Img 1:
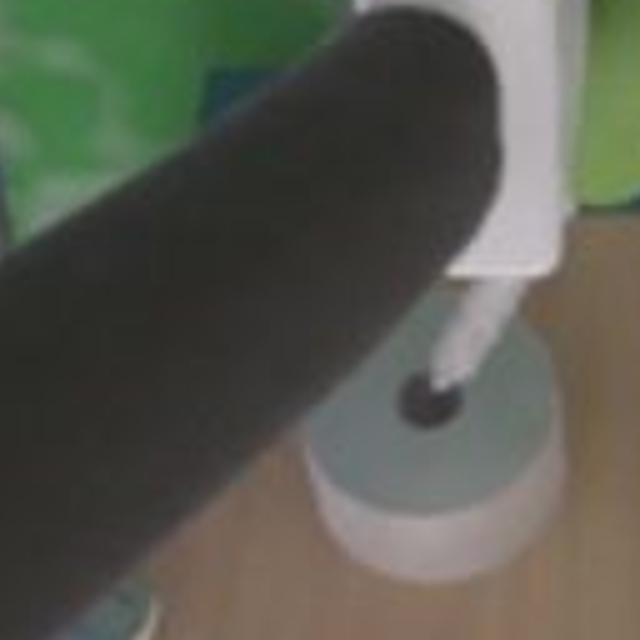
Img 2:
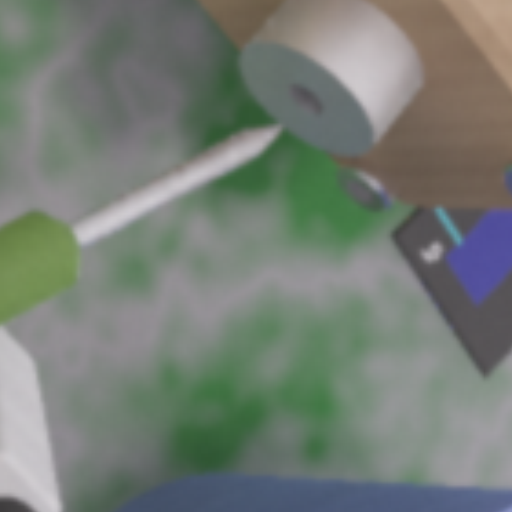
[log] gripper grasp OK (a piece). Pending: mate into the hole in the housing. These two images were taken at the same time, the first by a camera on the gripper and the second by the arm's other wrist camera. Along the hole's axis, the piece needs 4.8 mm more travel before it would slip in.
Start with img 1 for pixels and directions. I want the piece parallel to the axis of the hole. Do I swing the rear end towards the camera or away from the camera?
away

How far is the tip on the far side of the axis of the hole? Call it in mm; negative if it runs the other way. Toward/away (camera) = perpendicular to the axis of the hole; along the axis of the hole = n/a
-2.2
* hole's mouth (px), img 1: (429, 399)
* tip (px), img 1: (436, 388)
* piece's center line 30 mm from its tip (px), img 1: (616, 89)
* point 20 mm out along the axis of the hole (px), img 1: (394, 196)
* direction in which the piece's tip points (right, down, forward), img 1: [-0.35, 0.59, 0.73]
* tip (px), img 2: (281, 126)
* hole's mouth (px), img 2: (305, 99)
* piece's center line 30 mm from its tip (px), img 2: (11, 270)
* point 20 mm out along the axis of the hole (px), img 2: (173, 256)
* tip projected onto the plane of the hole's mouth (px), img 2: (312, 90)
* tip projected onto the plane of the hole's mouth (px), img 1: (444, 431)

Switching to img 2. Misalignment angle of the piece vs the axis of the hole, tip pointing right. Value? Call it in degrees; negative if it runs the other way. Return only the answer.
18
